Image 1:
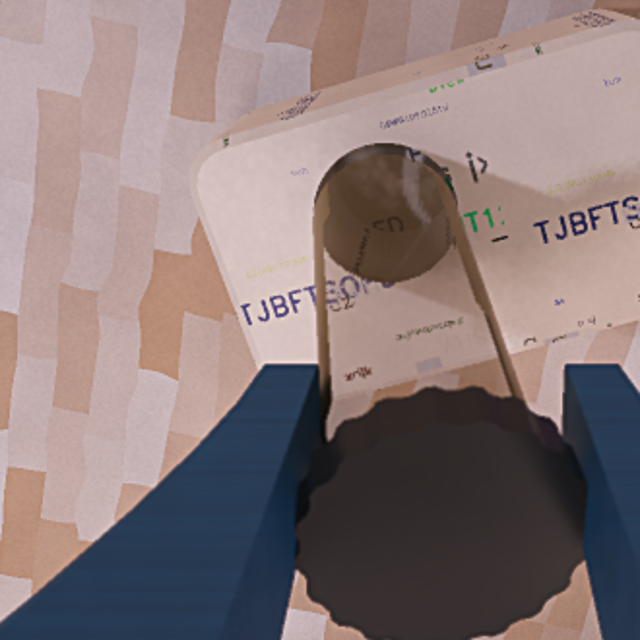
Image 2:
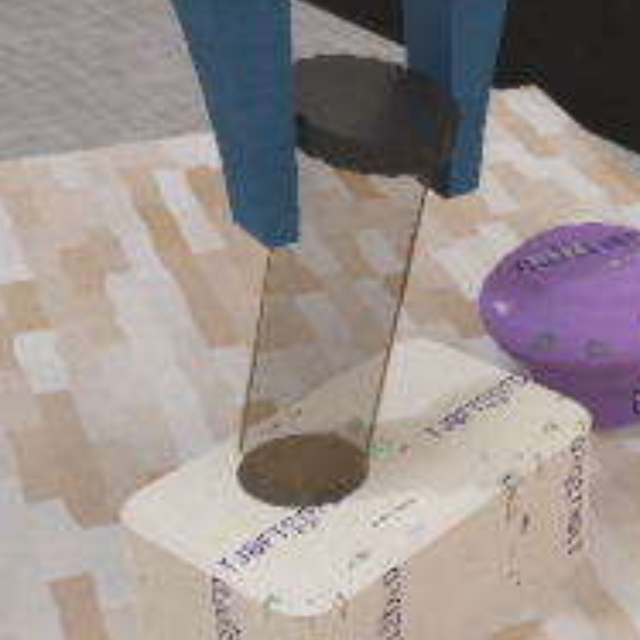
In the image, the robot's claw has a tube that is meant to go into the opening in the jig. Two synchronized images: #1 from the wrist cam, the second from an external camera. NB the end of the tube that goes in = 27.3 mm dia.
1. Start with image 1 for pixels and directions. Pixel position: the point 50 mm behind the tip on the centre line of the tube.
x=413, y=369

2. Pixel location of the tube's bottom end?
x=385, y=219

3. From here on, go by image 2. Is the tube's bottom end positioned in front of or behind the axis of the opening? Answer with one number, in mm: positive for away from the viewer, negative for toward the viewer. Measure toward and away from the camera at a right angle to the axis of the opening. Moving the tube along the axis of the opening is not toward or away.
0

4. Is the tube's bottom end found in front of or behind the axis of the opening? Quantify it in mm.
0 mm

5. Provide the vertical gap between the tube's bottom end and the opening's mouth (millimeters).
4 mm

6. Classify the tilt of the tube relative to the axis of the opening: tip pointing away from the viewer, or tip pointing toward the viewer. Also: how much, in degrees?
away, 6°

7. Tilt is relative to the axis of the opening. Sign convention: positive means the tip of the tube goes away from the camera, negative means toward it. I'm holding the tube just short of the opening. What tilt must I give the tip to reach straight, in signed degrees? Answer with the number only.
-6

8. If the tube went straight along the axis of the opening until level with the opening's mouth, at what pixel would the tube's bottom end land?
x=303, y=469

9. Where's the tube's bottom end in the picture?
x=302, y=454

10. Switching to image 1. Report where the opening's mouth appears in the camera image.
x=386, y=214

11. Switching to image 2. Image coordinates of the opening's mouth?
x=303, y=469

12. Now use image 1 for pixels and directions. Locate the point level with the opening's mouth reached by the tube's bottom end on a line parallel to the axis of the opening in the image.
x=386, y=214

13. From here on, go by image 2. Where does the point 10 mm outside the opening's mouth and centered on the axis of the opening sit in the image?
x=300, y=430

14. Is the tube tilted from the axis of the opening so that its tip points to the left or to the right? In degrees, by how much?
left, 12°

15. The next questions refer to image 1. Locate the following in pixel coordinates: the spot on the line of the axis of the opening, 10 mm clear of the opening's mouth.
x=383, y=228

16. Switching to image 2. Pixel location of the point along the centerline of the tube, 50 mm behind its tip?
x=340, y=256

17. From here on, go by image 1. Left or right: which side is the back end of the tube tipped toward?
Right

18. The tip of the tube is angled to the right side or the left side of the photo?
It is angled to the left side.
